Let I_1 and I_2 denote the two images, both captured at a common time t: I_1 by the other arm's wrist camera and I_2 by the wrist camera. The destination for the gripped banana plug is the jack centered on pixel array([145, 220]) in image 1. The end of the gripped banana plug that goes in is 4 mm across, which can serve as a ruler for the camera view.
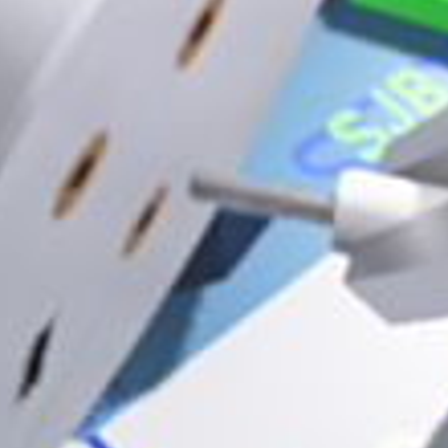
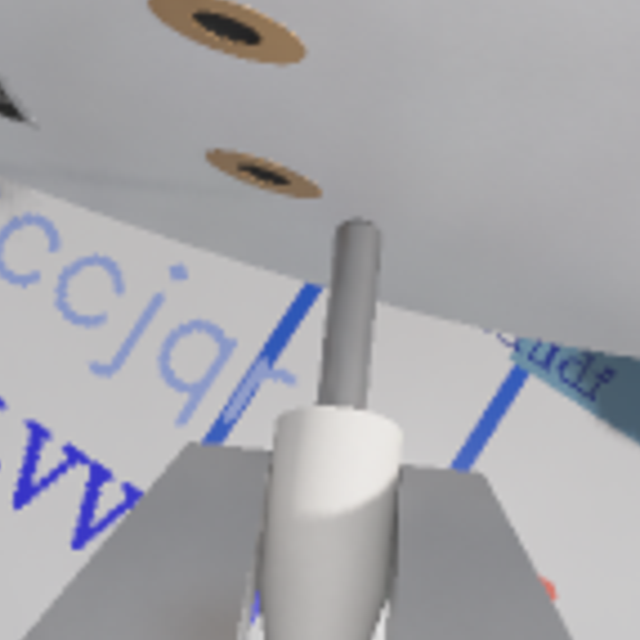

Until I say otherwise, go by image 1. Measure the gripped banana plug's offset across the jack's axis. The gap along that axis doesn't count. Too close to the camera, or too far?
Too far.
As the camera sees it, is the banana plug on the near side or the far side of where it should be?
the far side
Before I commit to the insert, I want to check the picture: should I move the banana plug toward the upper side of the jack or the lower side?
Move it toward the lower side in the picture.
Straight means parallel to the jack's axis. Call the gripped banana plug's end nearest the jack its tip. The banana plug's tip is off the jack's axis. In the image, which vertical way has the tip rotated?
Down
